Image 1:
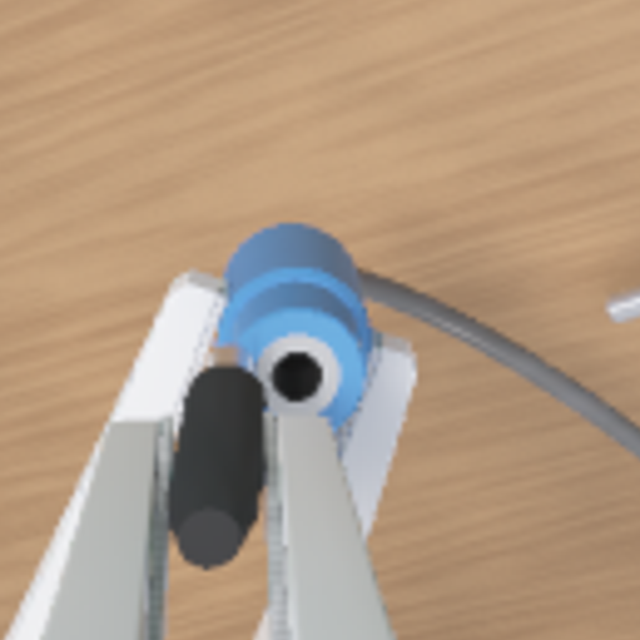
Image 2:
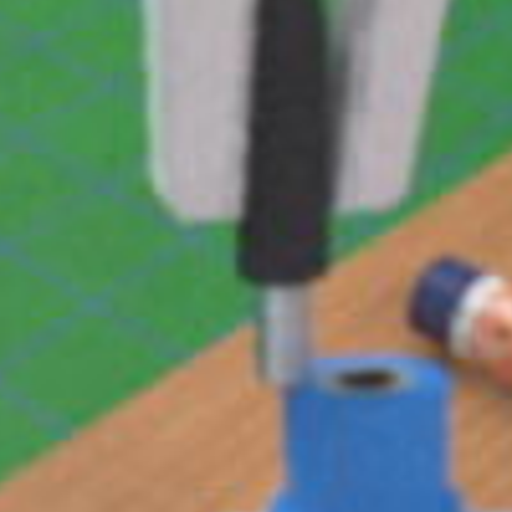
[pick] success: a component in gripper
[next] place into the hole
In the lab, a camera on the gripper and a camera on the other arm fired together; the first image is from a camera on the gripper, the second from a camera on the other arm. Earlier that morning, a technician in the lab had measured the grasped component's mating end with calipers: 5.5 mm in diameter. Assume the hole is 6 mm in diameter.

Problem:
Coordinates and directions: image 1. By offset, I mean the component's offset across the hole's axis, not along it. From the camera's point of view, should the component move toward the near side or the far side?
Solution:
Toward the far side.
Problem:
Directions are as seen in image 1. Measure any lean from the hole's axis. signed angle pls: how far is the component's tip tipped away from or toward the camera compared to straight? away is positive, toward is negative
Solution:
-4°
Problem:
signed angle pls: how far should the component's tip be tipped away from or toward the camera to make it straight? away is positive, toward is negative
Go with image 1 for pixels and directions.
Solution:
+4°
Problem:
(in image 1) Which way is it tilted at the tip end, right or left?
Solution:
right
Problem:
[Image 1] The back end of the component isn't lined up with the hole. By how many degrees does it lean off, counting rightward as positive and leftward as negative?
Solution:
-2°
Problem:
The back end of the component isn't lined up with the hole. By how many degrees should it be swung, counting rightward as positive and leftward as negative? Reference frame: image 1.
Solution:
+2°
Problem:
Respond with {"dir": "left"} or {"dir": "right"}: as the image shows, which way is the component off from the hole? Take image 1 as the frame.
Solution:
{"dir": "left"}
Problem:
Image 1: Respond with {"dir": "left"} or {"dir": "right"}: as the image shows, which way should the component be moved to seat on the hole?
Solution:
{"dir": "right"}
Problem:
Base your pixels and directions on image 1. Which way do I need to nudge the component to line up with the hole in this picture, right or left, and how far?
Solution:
Right, 8 mm
